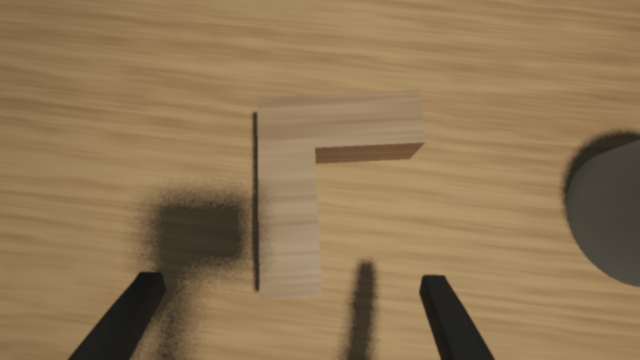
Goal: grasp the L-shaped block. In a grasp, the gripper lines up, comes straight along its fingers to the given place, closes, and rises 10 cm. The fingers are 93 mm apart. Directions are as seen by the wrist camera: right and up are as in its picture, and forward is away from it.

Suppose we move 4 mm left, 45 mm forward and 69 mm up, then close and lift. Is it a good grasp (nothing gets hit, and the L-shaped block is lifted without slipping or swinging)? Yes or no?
No

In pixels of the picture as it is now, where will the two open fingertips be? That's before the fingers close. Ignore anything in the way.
(197, 115) and (384, 117)

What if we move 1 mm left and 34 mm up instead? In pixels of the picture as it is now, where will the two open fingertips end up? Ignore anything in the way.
(161, 189) and (416, 191)

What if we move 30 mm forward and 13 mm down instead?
(194, 290) and (400, 292)

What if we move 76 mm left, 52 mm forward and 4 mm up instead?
(62, 244) and (242, 246)

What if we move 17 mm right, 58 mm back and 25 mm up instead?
(116, 243) and (592, 248)

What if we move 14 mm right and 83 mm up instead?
(202, 54) and (457, 57)

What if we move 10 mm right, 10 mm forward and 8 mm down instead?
(203, 294) and (438, 297)
